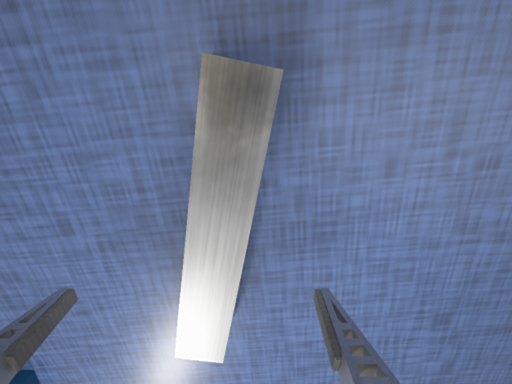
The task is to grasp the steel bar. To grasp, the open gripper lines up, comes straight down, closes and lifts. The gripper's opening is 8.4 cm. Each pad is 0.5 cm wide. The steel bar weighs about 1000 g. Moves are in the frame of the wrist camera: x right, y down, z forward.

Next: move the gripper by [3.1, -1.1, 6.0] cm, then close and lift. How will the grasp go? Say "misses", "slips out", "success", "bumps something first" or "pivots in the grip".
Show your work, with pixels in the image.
Open fingertips: [201, 233] and [342, 233]
Their height above the table: 0.4 cm
Way in: a finger hits the steel bar at [191, 257].
Answer: bumps something first
